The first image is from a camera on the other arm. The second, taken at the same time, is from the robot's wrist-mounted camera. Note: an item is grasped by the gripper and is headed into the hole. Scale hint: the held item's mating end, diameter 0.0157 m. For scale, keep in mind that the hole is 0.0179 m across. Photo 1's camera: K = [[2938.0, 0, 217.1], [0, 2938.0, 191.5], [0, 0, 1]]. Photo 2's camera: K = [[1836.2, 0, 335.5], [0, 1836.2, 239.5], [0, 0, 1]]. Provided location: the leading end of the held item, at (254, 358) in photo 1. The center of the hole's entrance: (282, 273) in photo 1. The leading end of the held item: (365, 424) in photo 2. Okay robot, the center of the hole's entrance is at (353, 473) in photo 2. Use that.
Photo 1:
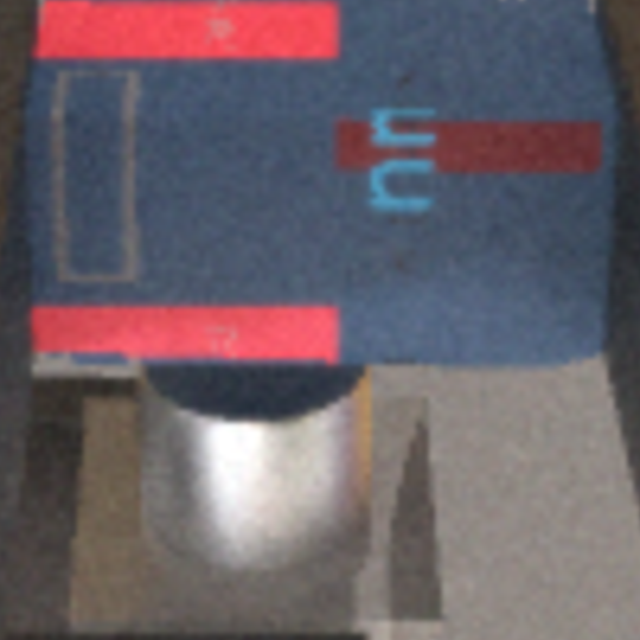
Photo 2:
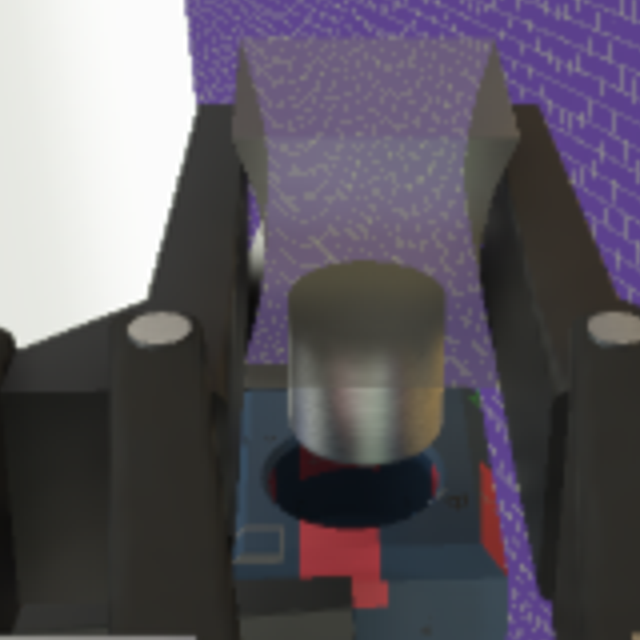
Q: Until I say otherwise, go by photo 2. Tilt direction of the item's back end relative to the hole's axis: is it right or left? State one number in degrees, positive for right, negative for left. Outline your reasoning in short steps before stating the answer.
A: Tip at (365, 424)
30 mm back along its center line: (370, 158)
If it were straight, that would be at (361, 159)
The difference has a component of 9.1 px right
At about 10.54 px/mm, that's 9.1 / 10.54 = 0.9 mm
Its back end leans asin(0.9 / 30) = 2° that way, so its tip points left
So: 2

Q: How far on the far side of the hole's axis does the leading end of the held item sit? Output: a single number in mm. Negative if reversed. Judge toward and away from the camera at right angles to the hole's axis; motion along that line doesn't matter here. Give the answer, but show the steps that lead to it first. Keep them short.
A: Photo 2: tip at (365, 424), hole at (353, 473)
Photo 1: tip at (254, 358), hole at (282, 273)
Let g be the gap along the axis, d the offset away from photo 2's camera, and s the offset to the right in photo 2
s ≈ 1.3 mm
In photo 2 it looks 5.0 mm out along the axis: 0.82 g + 0.58 d = 5.0
In photo 1 it looks -1.8 mm across the axis (right is positive): 1.0 d - 0.03 s = -1.8
Solving: g = 7.3 mm, d = -1.8 mm
So: -1.8

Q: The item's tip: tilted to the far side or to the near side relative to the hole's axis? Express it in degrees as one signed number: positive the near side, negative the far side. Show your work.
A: If it were straight, the item would be seen about 56° from end-on
It's seen about 57° from end-on
Its back end leans 57 - 56 = 1° to the far side, so its tip points to the near side
So: 1
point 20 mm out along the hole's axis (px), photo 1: (279, 528)
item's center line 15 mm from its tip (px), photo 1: (256, 541)
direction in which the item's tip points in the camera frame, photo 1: [-0.01, -0.86, -0.51]
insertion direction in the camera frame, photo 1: [0.00, -0.88, -0.48]
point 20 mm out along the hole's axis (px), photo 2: (349, 309)
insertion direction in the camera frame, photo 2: [0.02, 0.88, 0.47]
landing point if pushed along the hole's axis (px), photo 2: (366, 482)
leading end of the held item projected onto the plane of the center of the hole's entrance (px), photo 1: (255, 262)
